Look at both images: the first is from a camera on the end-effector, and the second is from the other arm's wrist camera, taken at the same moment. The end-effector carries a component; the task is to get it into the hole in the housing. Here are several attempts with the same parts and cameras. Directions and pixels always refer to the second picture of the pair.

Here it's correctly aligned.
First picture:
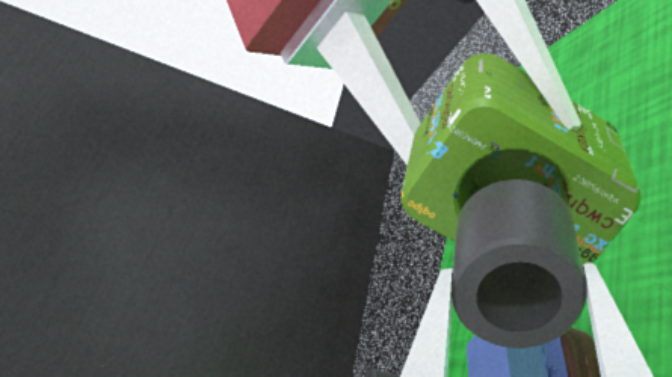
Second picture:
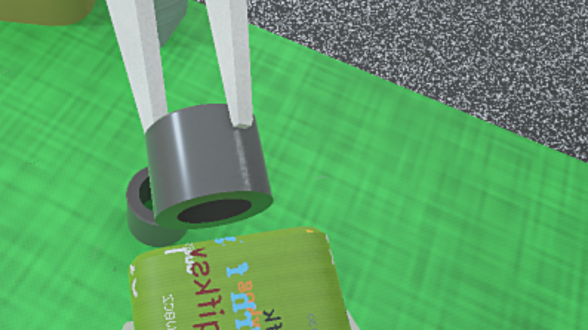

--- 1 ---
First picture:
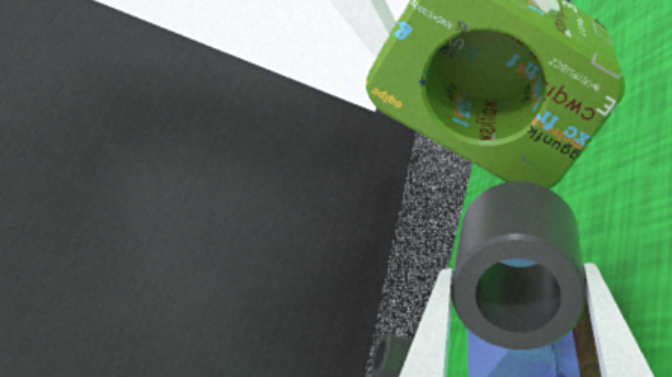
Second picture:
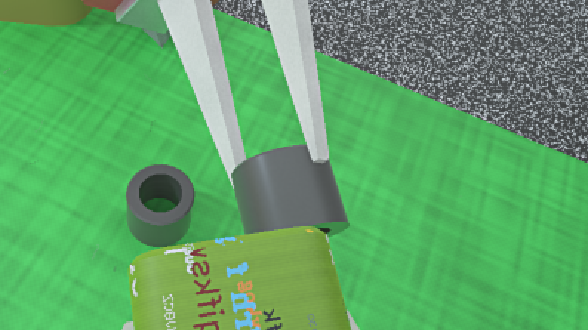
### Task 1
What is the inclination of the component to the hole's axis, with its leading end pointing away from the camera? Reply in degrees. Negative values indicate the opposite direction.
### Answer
2
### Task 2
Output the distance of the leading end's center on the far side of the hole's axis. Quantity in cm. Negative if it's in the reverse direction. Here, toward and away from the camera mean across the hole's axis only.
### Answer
2.8
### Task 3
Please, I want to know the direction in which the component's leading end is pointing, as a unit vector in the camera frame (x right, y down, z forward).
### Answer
[0.21, 0.87, -0.44]

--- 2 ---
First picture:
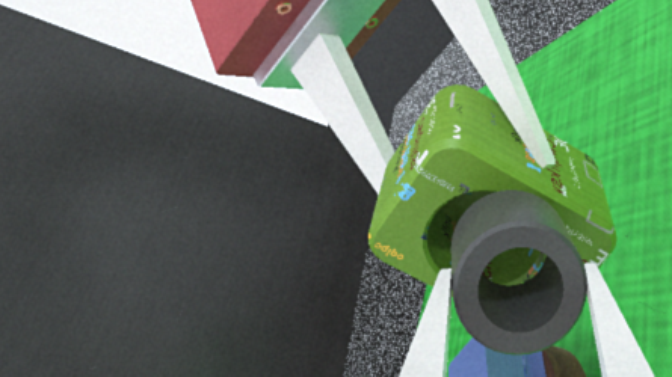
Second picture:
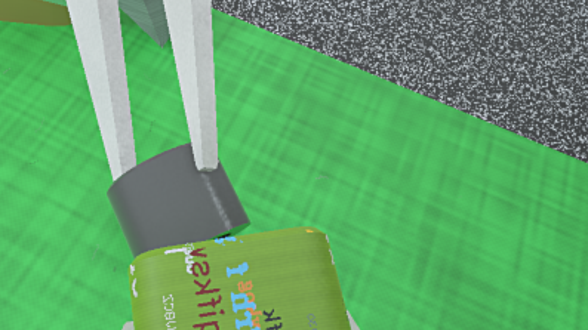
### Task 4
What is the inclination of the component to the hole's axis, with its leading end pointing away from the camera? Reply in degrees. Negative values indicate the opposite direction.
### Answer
8
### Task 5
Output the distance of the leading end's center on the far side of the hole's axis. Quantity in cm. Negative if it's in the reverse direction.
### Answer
0.3
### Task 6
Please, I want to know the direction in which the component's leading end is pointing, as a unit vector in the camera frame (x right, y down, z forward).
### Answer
[0.44, 0.84, -0.32]

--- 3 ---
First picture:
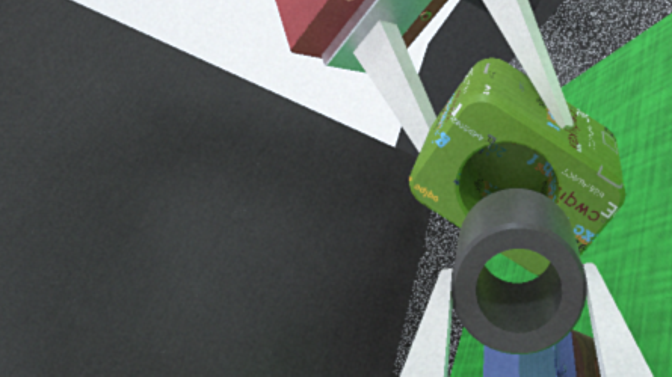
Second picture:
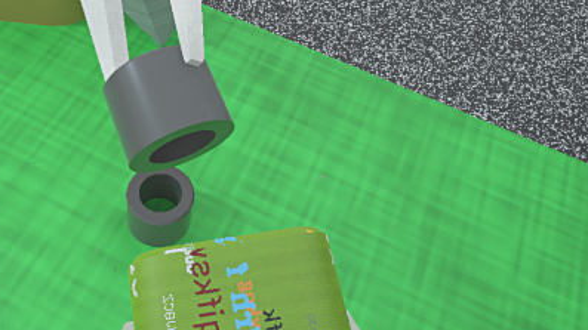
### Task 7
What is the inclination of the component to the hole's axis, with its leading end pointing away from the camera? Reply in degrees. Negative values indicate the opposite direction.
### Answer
4
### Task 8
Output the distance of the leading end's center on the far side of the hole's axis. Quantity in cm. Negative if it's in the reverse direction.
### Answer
0.1
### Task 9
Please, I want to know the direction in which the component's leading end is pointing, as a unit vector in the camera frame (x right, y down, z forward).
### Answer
[0.38, 0.84, -0.40]

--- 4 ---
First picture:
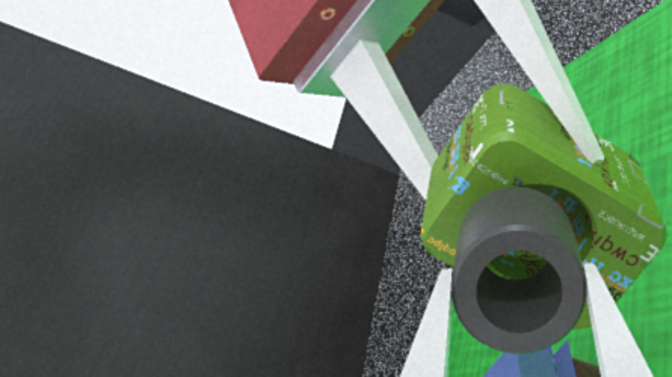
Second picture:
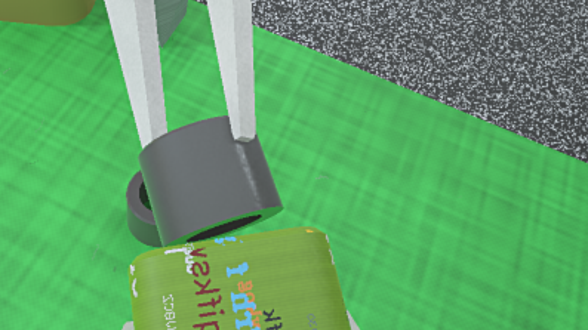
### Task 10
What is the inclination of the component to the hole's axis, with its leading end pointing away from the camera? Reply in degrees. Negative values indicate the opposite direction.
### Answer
7
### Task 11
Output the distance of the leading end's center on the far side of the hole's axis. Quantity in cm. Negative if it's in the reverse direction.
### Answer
-0.6
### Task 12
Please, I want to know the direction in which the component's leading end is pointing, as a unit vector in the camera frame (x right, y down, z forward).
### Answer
[0.31, 0.88, -0.36]
